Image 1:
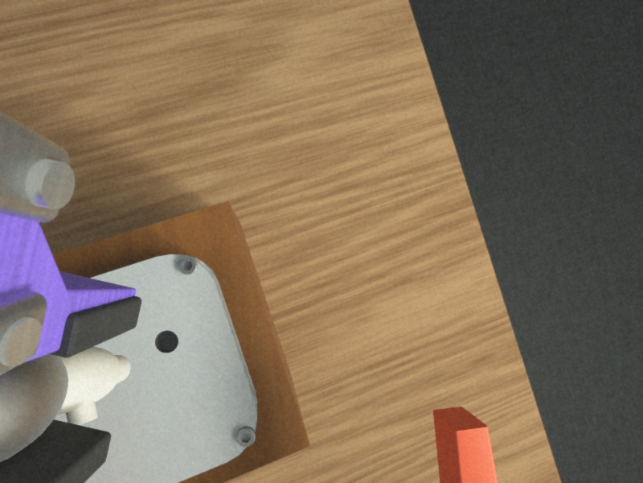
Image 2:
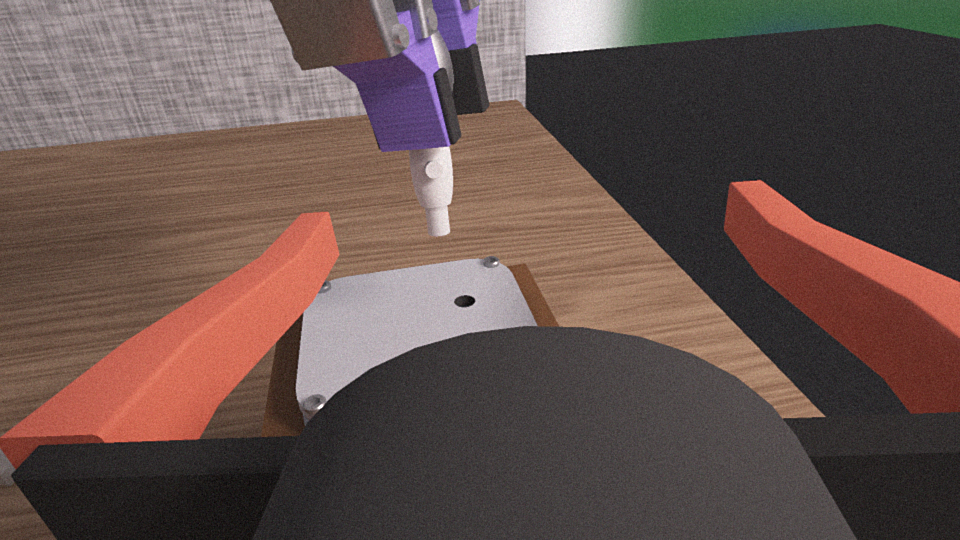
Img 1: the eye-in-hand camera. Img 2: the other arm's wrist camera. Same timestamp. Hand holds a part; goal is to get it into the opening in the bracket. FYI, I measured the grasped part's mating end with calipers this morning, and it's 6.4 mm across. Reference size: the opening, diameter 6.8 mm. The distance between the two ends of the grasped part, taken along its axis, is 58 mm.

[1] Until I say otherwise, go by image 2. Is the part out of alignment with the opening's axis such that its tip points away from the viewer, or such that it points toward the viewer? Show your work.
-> If it were straight, the part would be seen about 62° from end-on
It's seen about 74° from end-on
Its back end leans 74 - 62 = 12° away from the viewer, so its tip points toward the viewer
=> Toward
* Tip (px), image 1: [117, 368]
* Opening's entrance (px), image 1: [166, 341]
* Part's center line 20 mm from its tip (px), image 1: [73, 377]
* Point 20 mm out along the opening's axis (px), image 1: [148, 358]
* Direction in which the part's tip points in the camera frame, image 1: [-0.08, 0.22, 0.97]
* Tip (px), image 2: [439, 233]
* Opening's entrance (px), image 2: [464, 301]
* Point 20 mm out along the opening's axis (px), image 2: [460, 246]
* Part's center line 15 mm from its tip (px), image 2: [433, 182]
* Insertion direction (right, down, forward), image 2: [0.05, 0.85, 0.53]
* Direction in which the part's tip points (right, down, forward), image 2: [0.09, 0.93, 0.35]
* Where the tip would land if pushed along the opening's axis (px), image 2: [445, 302]
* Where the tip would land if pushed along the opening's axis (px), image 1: [145, 345]
